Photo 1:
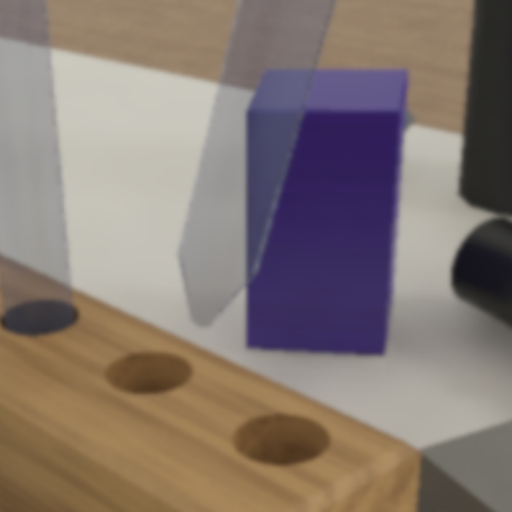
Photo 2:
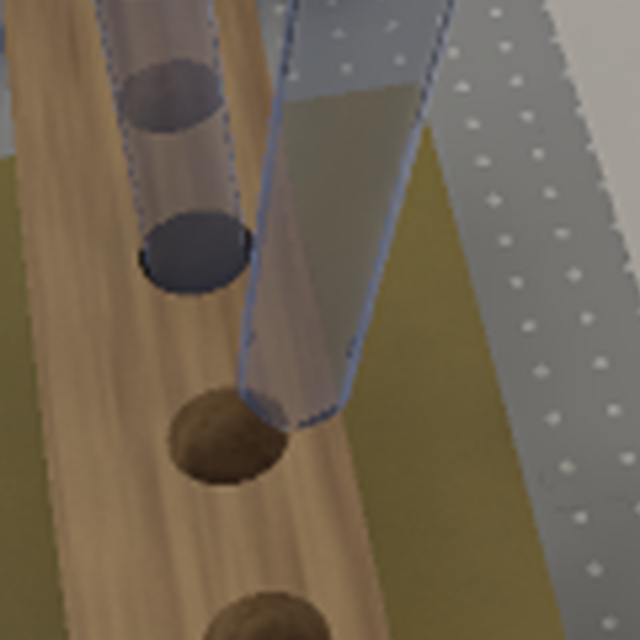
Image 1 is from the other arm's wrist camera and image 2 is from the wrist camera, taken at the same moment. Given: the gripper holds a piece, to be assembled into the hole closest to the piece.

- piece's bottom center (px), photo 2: (286, 418)
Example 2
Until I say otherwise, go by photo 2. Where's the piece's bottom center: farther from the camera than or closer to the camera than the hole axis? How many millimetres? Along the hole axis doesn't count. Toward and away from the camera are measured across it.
closer, 5 mm
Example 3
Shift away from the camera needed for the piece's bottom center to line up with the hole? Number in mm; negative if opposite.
5
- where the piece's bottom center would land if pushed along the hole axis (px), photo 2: (292, 461)
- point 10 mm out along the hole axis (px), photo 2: (217, 379)
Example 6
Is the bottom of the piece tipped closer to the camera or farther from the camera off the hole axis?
farther
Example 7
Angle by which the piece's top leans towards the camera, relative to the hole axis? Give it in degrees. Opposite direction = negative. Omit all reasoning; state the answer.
13.3
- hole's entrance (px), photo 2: (228, 435)
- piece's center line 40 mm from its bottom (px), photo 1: (272, 55)
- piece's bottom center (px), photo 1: (201, 321)
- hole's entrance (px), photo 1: (148, 372)
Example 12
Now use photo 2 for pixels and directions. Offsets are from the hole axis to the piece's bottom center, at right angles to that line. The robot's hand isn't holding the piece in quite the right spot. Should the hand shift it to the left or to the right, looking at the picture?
It should shift it to the left.
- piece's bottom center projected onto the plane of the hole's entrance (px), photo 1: (202, 368)
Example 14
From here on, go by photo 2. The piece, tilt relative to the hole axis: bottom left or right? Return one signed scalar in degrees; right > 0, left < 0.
-7.2
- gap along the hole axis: 8 mm
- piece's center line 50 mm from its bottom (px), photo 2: (337, 165)
